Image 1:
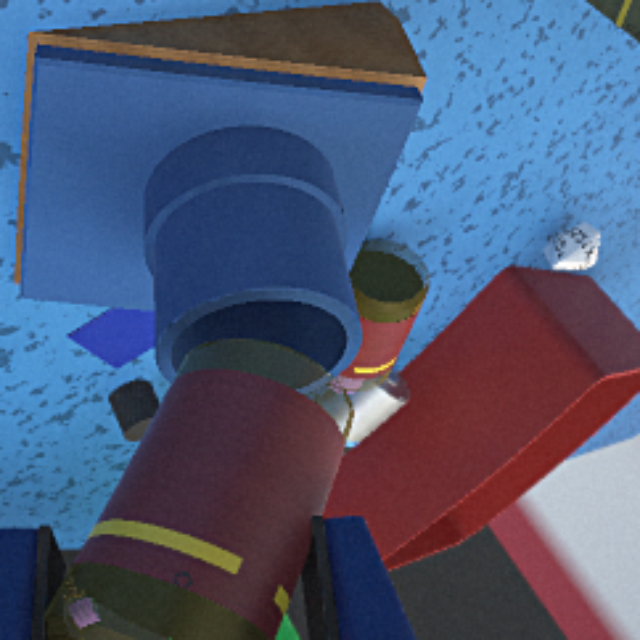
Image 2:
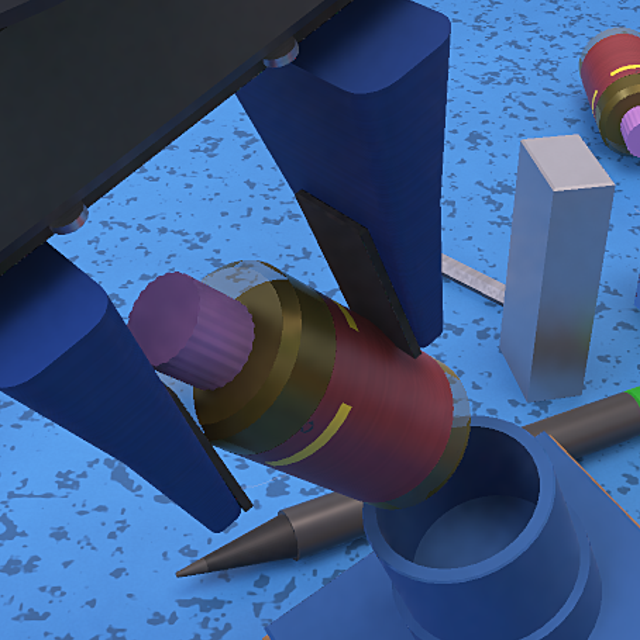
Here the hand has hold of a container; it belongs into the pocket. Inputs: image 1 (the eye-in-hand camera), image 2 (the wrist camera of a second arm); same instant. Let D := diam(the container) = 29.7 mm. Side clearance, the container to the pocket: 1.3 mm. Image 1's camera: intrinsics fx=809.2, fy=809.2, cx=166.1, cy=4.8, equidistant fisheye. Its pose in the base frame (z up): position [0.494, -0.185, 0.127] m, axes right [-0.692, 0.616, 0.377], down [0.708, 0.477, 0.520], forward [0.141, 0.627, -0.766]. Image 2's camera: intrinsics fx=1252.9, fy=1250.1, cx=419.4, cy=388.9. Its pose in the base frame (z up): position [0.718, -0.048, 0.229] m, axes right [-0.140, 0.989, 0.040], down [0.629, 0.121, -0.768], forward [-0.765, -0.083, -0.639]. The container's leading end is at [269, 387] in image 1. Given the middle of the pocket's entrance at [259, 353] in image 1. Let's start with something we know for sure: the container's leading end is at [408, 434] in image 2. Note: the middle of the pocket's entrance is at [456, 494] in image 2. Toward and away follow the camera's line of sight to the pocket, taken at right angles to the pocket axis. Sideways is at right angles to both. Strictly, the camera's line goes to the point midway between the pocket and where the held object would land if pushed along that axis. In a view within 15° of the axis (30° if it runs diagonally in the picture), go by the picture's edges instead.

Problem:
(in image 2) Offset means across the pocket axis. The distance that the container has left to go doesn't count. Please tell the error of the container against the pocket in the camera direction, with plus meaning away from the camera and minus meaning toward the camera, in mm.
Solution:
+7.9 mm
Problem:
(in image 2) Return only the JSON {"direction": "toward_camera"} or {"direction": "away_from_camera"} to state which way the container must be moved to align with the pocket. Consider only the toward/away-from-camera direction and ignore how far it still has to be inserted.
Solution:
{"direction": "toward_camera"}
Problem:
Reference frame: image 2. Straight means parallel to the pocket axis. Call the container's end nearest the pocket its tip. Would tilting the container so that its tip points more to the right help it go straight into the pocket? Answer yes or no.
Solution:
no
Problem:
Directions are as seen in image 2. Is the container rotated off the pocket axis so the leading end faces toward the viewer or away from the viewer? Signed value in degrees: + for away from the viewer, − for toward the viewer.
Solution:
9.1
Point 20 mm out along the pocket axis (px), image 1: [270, 447]
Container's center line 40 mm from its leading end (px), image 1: [174, 600]
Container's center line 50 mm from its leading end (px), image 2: [229, 350]
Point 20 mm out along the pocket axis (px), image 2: [428, 434]
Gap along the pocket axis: 12.9 mm
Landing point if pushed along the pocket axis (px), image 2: [427, 472]
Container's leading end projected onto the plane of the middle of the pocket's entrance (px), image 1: [261, 326]
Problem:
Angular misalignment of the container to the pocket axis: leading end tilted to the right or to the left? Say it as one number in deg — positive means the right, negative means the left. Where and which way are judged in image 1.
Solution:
23.9
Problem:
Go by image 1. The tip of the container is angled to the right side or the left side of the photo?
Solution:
It is angled to the right side.
